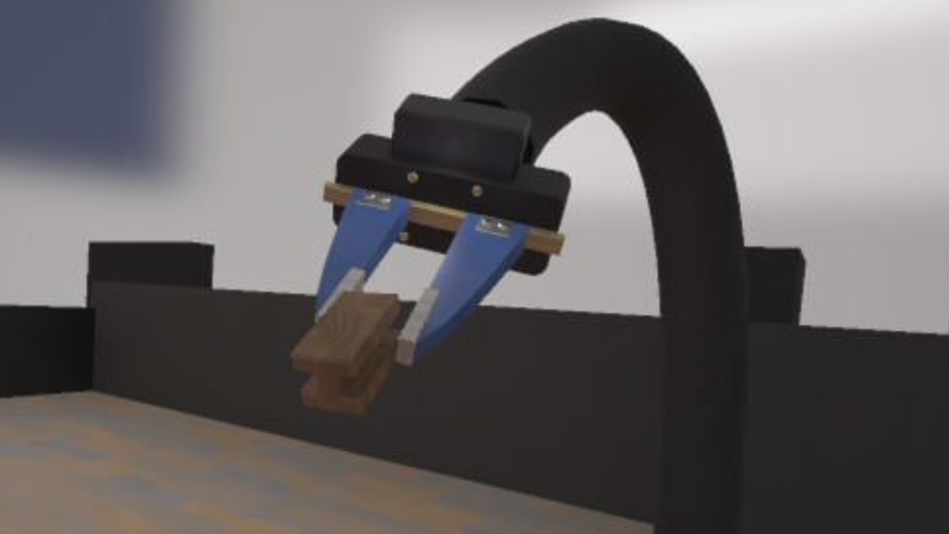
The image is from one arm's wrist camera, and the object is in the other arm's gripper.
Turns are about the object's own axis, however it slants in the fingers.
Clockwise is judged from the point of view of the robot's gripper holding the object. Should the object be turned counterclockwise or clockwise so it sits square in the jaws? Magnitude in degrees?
counterclockwise, 15.6°
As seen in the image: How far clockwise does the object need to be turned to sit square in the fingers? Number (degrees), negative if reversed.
15.6
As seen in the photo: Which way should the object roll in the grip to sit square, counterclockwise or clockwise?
clockwise
